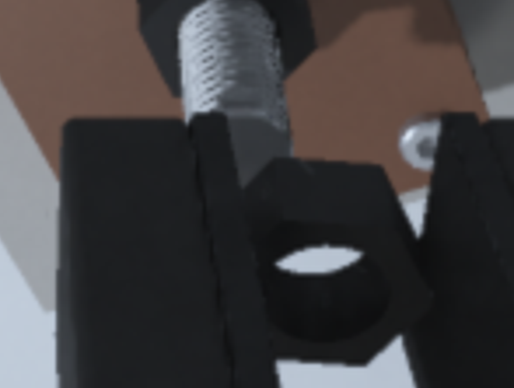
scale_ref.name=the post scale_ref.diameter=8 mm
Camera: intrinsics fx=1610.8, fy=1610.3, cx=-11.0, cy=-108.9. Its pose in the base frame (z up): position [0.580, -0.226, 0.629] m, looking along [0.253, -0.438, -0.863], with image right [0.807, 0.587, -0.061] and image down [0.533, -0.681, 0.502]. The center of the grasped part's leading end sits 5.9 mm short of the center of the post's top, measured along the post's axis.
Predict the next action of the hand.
Shift the grasped part 4 mm left and 2 mm to the near side. Then guide it straight on.

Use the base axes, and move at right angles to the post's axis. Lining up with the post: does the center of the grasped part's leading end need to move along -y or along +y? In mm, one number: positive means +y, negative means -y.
-2

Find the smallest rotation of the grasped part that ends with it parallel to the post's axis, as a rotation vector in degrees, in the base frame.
[0, 0, 0]

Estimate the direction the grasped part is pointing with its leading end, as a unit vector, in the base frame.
[0.00, 0.00, -1.00]

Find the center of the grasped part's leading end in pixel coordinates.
(313, 227)

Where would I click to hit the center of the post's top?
(241, 155)

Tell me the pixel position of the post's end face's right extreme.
(293, 149)

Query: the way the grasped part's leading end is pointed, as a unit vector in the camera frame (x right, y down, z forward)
[0.06, -0.50, 0.86]

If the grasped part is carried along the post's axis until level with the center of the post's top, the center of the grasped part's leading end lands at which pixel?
(304, 173)
